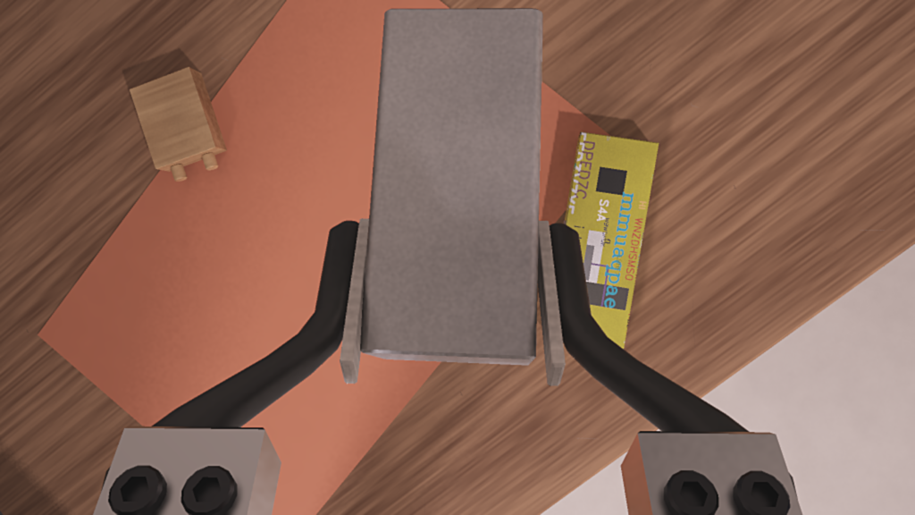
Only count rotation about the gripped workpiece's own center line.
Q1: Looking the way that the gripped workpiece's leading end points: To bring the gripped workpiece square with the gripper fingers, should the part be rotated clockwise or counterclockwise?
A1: clockwise

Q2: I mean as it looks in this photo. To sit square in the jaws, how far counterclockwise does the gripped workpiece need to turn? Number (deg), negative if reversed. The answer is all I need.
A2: -5

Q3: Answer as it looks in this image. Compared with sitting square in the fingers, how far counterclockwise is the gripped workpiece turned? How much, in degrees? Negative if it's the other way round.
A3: 5
